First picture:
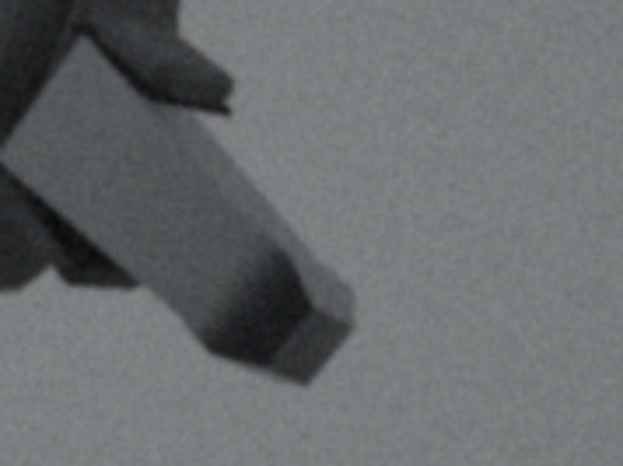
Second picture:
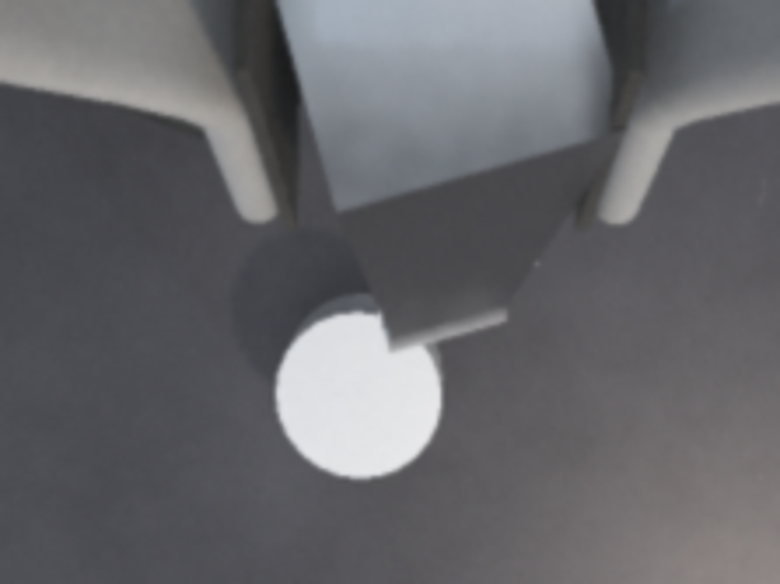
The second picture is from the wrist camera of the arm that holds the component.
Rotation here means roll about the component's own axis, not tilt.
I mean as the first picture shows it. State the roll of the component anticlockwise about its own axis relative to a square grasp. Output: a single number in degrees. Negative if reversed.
-17
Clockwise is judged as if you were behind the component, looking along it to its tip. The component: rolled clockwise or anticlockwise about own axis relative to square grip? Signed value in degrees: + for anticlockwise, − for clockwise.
+17
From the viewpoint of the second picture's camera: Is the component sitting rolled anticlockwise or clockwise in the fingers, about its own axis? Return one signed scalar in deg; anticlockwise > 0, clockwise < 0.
+17
